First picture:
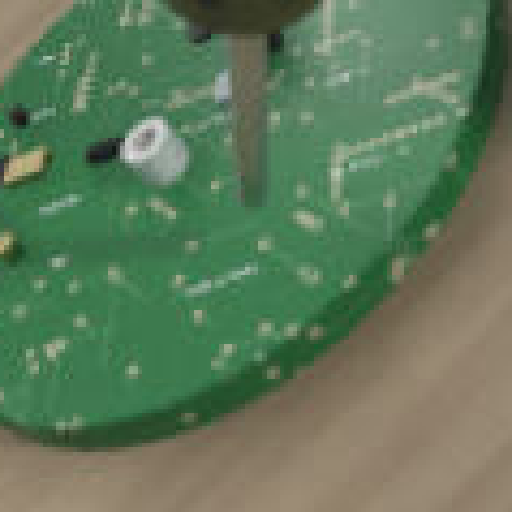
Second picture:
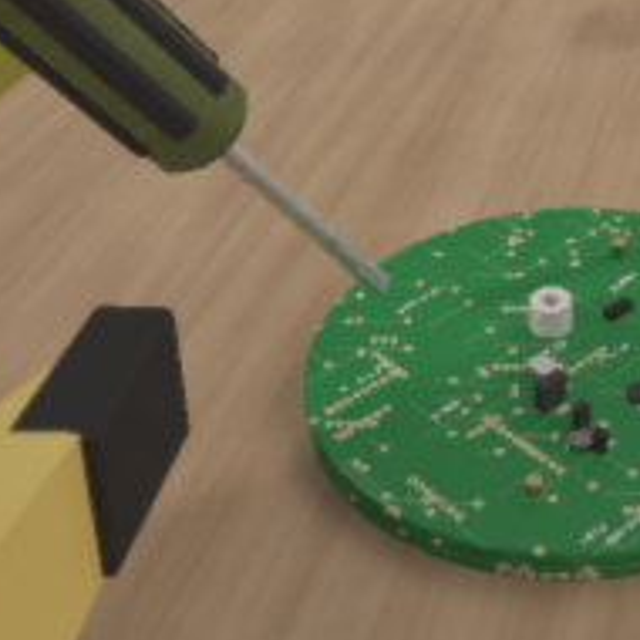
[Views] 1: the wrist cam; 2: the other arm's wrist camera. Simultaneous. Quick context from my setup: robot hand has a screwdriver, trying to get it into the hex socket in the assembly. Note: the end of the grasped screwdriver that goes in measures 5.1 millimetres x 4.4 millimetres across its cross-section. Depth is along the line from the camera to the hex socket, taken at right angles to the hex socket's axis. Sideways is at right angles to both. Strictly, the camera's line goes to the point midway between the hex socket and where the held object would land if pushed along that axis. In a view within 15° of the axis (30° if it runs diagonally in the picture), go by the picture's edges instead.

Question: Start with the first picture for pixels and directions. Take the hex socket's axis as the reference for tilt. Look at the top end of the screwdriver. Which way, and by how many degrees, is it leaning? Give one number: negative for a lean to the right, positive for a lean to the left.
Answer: -18°
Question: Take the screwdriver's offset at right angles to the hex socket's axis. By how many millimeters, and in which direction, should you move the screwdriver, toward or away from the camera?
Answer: 37 mm away from the camera
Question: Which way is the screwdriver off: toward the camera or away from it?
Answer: Toward the camera, 37 mm.
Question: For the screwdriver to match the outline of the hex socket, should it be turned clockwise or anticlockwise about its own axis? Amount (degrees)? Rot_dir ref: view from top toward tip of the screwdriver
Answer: Unclear from this view: somewhere between 25° clockwise and 11° anticlockwise. I'd look again from closer, or from another side.
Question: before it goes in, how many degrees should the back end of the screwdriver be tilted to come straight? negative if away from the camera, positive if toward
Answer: -30°
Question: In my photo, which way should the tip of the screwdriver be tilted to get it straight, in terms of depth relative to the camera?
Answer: Toward the camera
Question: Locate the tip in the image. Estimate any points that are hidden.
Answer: [251, 196]
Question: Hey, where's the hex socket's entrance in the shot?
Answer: [144, 140]
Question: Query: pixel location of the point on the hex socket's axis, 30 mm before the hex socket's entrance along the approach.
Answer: [38, 26]
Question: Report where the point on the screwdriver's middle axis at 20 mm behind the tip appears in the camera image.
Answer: [249, 126]
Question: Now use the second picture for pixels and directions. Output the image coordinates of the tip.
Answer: [382, 286]
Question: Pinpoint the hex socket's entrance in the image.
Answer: [550, 299]
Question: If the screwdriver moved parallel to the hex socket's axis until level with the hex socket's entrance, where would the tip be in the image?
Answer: [383, 302]
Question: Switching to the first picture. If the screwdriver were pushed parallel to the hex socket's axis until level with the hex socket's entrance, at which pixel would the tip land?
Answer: [266, 214]
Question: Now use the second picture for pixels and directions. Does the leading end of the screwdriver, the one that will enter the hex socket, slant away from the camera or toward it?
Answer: away
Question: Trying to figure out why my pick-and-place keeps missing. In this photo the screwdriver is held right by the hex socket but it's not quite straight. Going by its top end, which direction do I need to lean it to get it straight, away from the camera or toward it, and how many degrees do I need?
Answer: Away from the camera, 12°
